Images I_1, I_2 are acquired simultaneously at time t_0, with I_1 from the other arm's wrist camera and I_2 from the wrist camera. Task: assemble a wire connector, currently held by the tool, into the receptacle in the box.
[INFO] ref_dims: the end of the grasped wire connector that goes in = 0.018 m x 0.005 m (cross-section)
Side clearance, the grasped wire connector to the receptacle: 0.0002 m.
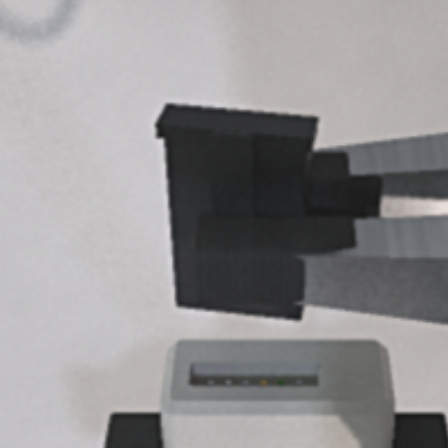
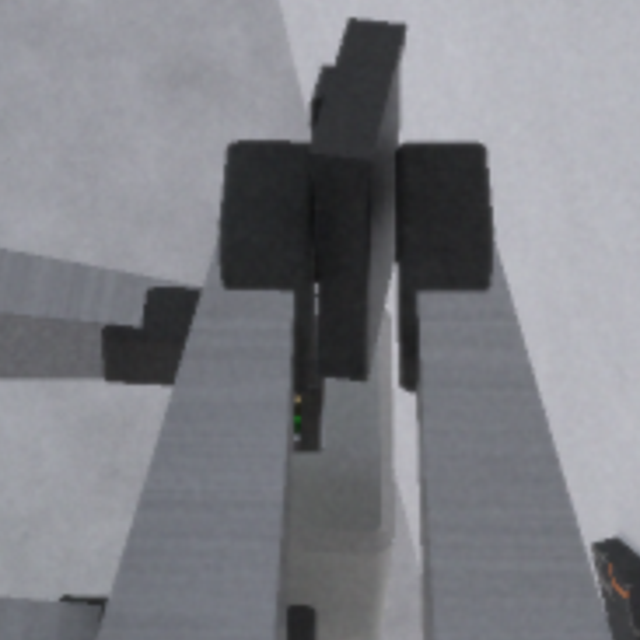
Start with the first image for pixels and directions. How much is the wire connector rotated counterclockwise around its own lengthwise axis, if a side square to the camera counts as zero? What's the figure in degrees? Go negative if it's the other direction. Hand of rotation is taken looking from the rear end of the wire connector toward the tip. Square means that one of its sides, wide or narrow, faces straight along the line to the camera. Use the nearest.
-12.0
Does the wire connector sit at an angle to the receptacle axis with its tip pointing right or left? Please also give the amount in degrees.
0.2° left
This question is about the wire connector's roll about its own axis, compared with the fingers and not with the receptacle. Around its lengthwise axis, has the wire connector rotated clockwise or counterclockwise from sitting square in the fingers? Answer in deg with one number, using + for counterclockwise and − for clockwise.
-9.8
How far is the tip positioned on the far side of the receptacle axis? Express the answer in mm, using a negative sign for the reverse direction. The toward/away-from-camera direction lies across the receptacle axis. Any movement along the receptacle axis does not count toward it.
5.6
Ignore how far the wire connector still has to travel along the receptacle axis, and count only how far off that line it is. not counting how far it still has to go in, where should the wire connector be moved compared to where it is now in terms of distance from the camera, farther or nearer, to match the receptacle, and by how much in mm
nearer, 5.6 mm
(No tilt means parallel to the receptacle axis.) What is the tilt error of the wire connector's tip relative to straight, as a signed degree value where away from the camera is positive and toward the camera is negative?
+3.6°
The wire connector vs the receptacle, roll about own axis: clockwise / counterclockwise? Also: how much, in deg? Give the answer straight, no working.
9.8° clockwise
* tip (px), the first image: (241, 304)
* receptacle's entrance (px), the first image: (254, 374)
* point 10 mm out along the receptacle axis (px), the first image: (253, 316)
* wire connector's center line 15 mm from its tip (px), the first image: (239, 215)
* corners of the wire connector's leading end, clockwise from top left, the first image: (183, 287), (307, 301), (301, 323), (174, 308)
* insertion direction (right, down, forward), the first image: [0.00, 0.79, 0.61]
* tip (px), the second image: (358, 313)
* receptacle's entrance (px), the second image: (298, 379)
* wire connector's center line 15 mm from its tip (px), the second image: (358, 201)
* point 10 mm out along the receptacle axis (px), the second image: (303, 310)
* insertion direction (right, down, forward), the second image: [-0.06, 0.79, 0.61]
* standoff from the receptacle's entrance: 8.1 mm
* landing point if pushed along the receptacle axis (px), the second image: (353, 368)
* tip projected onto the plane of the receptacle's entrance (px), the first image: (242, 350)
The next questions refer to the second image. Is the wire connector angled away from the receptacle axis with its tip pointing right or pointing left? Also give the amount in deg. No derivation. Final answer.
3.6° right
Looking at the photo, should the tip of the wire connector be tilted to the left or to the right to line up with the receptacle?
To the left.
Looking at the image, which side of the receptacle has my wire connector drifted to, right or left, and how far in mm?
Right, 5.4 mm
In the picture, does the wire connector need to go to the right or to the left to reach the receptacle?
It needs to go to the left.
